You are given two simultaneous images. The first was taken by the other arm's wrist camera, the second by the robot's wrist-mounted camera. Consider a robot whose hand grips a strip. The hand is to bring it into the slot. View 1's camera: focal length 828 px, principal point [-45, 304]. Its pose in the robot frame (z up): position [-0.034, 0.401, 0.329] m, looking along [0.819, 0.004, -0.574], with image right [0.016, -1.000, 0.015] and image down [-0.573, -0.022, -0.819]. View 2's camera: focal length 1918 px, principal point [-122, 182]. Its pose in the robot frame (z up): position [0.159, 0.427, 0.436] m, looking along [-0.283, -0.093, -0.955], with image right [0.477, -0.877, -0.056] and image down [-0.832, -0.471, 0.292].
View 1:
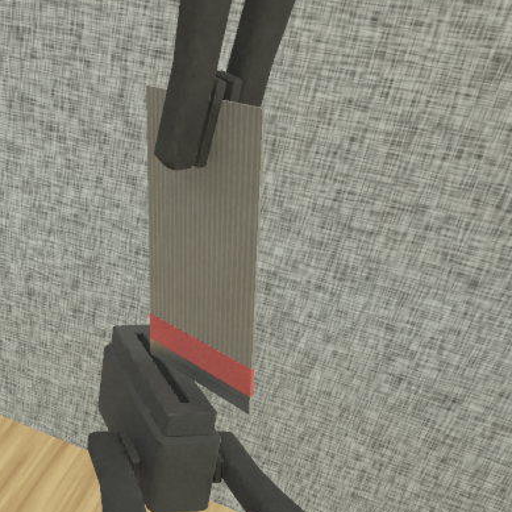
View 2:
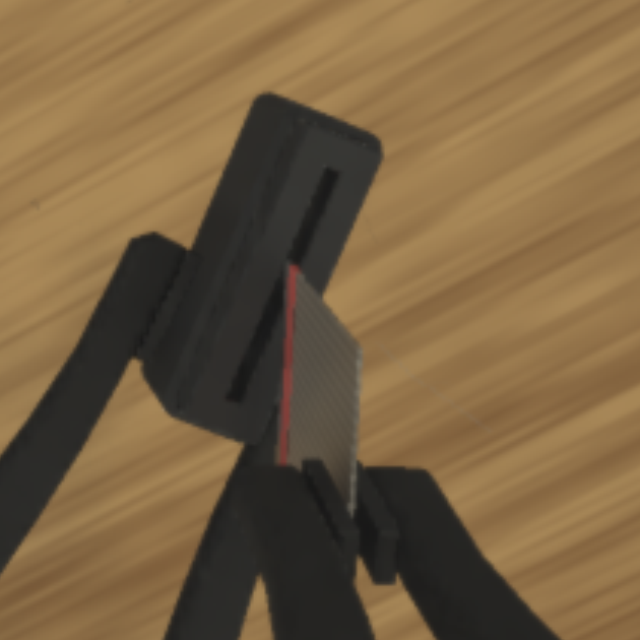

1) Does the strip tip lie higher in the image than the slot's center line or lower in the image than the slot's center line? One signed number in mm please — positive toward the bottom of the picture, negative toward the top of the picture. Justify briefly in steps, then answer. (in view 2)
Tip at [282, 380], slot at [283, 286]
Gap along the axis ≈ 1.7 mm
Pushed straight in, it lands at [279, 377]
Its miss has a component of 90.6 px toward the bottom of the picture
Scale that way ≈ 8.09 px/mm
Offset = 90.6 / 8.09 = 11.2 mm
Answer: 11.2

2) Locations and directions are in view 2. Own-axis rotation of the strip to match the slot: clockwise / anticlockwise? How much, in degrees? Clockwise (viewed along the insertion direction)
Clockwise, 20 degrees

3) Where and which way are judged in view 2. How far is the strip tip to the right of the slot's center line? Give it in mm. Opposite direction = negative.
-0.1

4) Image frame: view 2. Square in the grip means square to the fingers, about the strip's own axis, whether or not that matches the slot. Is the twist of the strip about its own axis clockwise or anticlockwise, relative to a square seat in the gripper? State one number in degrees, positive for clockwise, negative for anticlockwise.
0

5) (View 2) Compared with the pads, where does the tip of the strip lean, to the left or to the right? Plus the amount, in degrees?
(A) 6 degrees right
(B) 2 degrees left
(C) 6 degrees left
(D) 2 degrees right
A

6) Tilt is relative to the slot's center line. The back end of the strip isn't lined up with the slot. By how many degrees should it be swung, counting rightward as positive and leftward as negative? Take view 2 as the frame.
+7°

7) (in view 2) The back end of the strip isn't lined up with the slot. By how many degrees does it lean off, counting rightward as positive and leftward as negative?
-7°

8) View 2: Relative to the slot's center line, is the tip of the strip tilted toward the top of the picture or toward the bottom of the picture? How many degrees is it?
Down, 3 degrees

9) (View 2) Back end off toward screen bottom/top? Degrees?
Toward screen top, 3°
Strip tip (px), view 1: [197, 381]
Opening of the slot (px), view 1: [160, 364]
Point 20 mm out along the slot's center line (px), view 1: [172, 279]
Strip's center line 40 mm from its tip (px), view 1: [199, 196]
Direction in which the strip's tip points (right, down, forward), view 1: [0.12, 0.89, 0.44]
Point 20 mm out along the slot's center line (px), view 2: [325, 323]
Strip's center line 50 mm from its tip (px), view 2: [339, 485]
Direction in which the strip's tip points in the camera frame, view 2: [0.10, -0.10, 0.99]
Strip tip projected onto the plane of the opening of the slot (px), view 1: [196, 388]

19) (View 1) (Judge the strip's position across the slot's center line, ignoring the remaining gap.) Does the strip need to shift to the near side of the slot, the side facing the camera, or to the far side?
far

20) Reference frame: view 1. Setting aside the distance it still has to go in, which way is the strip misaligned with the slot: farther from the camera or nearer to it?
Nearer
